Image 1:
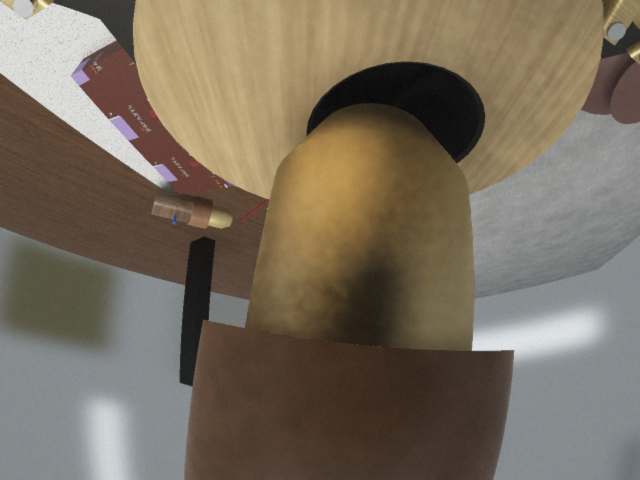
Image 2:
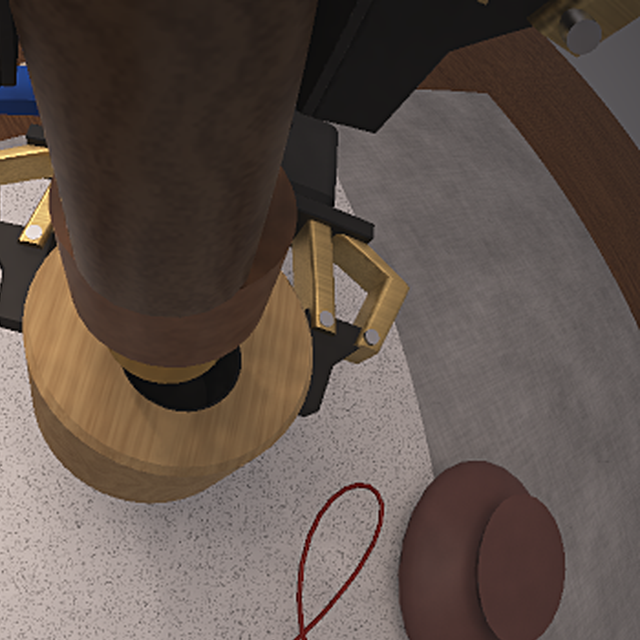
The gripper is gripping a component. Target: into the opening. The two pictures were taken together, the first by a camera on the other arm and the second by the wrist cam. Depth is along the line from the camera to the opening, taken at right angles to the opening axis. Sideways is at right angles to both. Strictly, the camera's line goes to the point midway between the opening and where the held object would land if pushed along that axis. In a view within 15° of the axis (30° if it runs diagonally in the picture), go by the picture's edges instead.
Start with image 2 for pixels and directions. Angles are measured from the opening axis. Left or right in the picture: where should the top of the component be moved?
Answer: Right

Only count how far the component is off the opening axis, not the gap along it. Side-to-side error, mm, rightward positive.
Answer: -4.2 mm

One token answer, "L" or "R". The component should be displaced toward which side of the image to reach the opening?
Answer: R
